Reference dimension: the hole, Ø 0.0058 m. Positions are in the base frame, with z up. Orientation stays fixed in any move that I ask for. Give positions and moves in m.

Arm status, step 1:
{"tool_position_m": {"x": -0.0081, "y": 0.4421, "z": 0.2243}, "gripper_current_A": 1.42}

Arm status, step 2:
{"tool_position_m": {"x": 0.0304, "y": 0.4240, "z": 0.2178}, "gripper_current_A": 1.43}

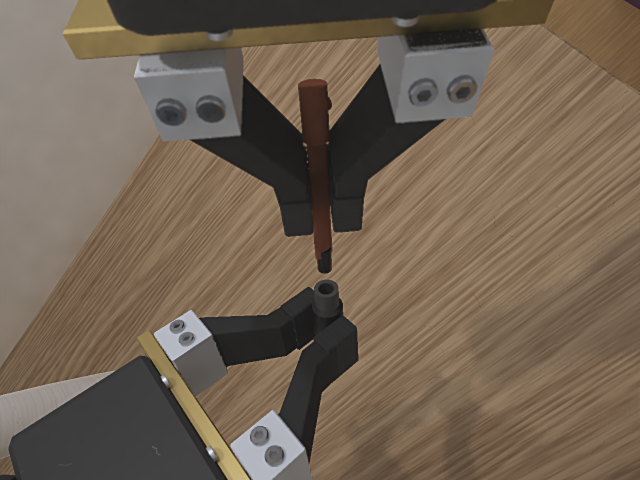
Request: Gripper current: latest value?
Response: 1.43 A

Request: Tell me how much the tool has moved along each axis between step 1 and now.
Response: {"x": 0.0385, "y": -0.0181, "z": -0.0065}
